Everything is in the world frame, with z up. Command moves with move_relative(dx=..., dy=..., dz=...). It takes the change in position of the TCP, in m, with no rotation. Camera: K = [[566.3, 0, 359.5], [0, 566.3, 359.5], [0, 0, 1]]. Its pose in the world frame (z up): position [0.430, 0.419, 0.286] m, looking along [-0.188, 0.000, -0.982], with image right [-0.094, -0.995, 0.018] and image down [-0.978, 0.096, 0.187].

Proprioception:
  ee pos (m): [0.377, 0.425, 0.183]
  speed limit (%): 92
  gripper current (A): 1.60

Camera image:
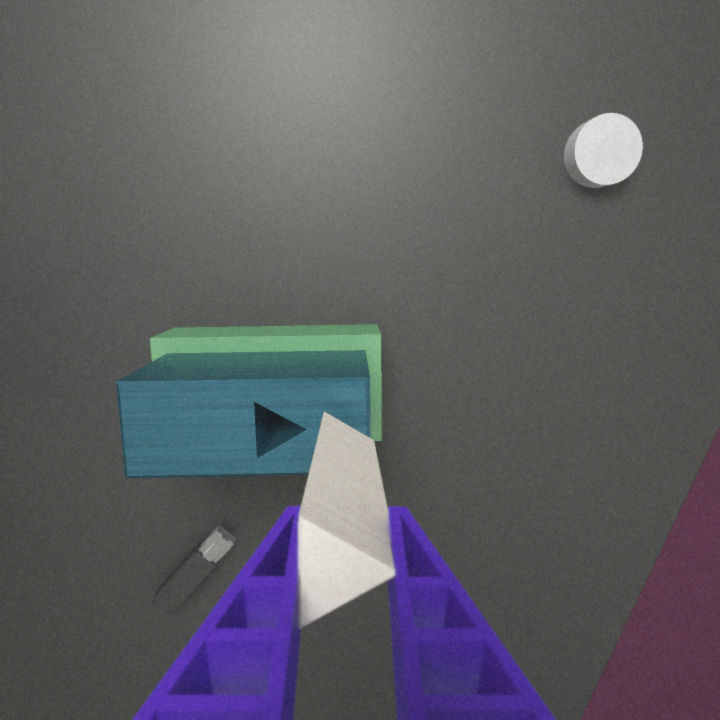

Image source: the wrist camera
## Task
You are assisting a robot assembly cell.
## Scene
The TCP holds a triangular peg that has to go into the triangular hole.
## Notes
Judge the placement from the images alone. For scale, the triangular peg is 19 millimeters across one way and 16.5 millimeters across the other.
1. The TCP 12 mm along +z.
move_relative(dx=0.000, dy=0.000, dz=0.012)
